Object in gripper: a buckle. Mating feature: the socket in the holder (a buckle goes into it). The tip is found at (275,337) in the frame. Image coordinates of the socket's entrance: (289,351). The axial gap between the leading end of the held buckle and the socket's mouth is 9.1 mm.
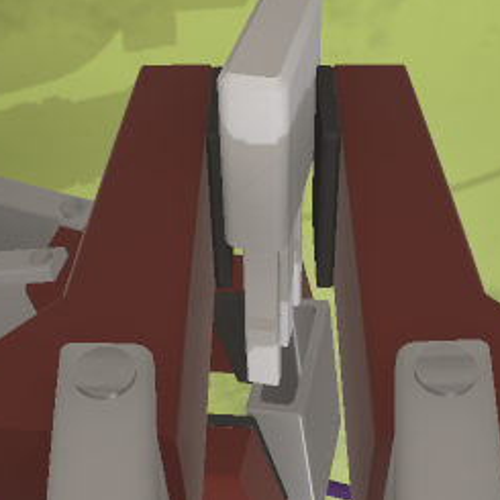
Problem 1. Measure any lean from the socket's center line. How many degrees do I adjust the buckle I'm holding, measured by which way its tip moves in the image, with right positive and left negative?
6°
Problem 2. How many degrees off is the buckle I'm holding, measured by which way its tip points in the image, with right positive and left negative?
-6°
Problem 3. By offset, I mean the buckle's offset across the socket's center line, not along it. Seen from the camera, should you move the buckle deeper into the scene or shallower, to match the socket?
Deeper
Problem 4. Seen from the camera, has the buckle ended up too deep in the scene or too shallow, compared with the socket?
Too shallow
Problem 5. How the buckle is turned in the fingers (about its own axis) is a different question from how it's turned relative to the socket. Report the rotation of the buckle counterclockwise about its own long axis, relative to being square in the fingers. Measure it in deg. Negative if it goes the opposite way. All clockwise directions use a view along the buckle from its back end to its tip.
-12
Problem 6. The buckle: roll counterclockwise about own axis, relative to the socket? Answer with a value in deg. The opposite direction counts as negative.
1
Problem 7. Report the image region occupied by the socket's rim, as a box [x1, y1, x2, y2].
[258, 303, 317, 405]
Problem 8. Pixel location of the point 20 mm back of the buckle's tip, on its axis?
(274,227)
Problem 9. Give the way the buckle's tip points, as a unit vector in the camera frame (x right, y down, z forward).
[-0.01, 0.81, 0.58]
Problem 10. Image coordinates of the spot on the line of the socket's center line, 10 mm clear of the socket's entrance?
(282,306)
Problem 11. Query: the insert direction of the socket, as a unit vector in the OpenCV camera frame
[0.09, 0.80, 0.59]
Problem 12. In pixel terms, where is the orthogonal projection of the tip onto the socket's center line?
(283,310)
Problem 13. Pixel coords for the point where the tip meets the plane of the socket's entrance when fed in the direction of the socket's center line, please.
(282,378)
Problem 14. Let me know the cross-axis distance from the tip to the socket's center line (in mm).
5.1
